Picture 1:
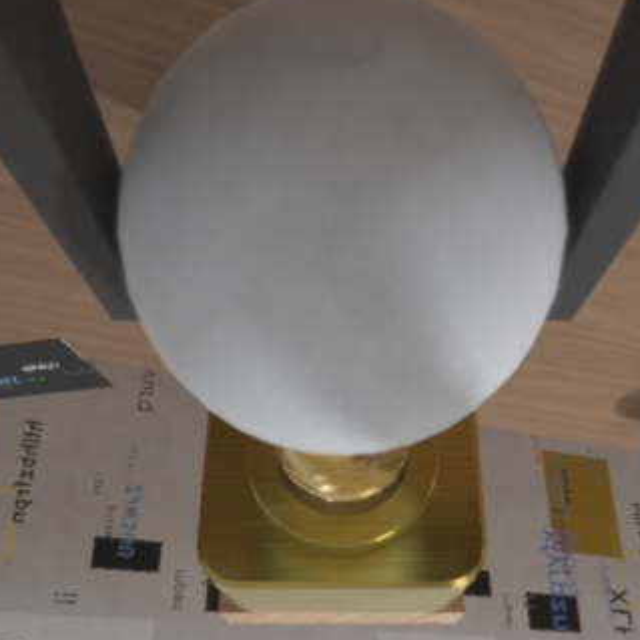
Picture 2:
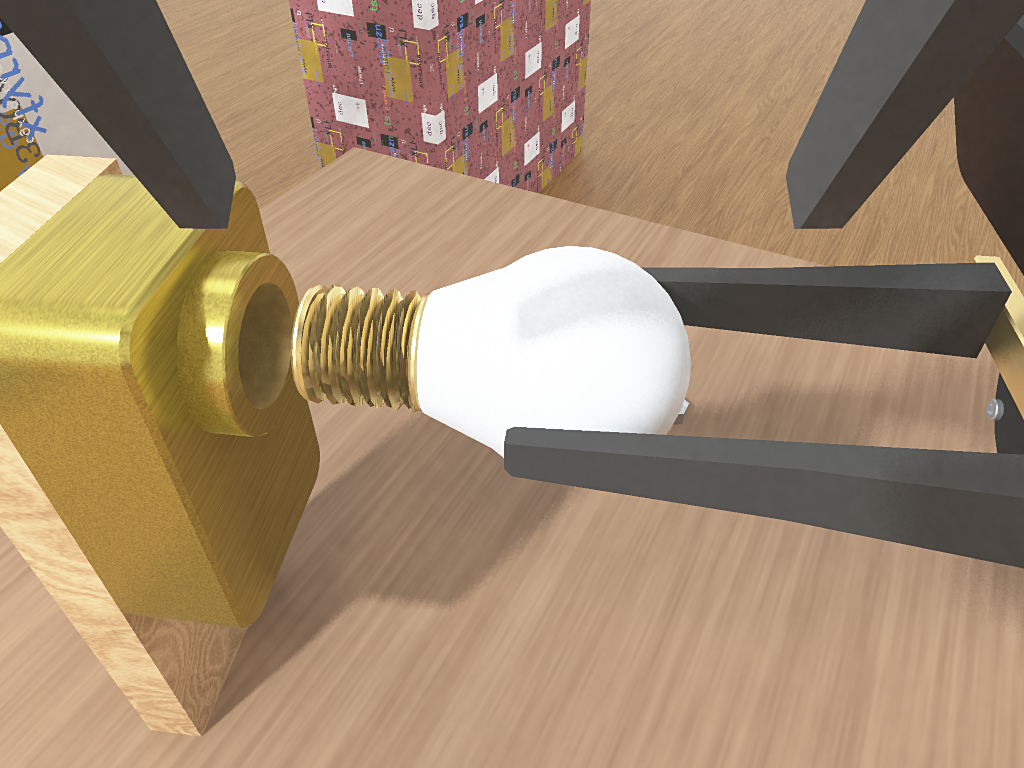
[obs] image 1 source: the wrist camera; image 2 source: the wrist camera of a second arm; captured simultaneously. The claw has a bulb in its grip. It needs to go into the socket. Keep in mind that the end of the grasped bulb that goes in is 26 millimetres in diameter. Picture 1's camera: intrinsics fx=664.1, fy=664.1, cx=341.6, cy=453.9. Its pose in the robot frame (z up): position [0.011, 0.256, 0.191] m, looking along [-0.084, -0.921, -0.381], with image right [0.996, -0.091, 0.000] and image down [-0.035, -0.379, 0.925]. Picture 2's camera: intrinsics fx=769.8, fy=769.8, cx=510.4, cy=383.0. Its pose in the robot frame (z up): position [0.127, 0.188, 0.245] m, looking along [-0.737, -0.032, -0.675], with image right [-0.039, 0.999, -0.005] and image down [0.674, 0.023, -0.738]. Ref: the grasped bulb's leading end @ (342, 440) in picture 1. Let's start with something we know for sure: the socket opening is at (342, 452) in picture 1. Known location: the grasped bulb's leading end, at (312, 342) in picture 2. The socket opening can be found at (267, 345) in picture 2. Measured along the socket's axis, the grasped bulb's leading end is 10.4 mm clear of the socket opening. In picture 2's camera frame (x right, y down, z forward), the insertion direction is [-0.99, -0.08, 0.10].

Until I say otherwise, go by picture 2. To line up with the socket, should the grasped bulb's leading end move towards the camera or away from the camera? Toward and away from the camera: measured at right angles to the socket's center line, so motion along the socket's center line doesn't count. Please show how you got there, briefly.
Picture 2: leading end at (312, 342), socket at (267, 345)
Picture 1: leading end at (342, 440), socket at (342, 452)
Let g be the gap along the axis, d the offset away from picture 2's camera, and s the offset downward in picture 2
s ≈ -1.5 mm
In picture 2 it looks 9.1 mm out along the axis: 0.92 g + 0.4 d = 9.1
In picture 1 it looks -0.1 mm across the axis (right is positive): -0.75 d + 0.66 s = -0.1
Solving: g = 10.4 mm, d = -1.2 mm
So: Away
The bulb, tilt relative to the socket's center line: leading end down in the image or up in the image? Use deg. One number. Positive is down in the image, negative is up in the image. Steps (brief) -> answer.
Leading end at (312, 342)
50 mm back along its center line: (544, 361)
If it were straight, that would be at (544, 361)
The difference has a component of 0.0 px up in the image
At about 4.81 px/mm, that's 0.0 / 4.81 = 0.0 mm
Its tail end leans asin(0.0 / 50) = 0° that way
So: 0
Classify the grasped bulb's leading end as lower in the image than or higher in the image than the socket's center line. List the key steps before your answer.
Leading end at (312, 342), socket at (267, 345)
Gap along the axis ≈ 10.4 mm
Pushed straight in, it lands at (265, 338)
Its miss has a component of 6.7 px up in the image
Scale that way ≈ 4.62 px/mm
Offset = 6.7 / 4.62 = 1.5 mm
So: Higher
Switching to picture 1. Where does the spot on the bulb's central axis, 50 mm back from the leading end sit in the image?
(342, 274)
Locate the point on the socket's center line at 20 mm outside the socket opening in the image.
(342, 409)
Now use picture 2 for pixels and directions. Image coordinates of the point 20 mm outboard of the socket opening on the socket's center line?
(356, 353)
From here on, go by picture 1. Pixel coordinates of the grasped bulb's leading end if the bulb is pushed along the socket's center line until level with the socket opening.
(342, 460)
